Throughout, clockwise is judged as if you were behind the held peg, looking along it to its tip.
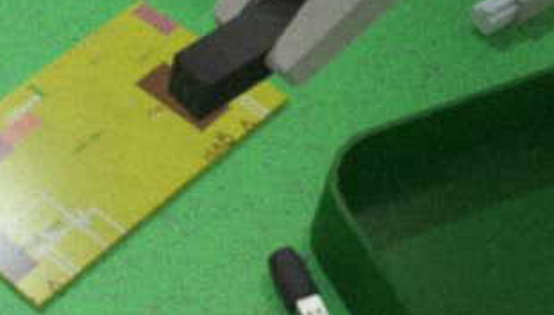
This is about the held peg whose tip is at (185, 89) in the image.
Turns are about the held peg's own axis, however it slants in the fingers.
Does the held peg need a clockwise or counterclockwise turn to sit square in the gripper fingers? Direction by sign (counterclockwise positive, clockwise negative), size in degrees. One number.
-7
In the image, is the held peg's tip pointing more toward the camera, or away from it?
toward
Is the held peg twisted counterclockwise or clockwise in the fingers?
counterclockwise
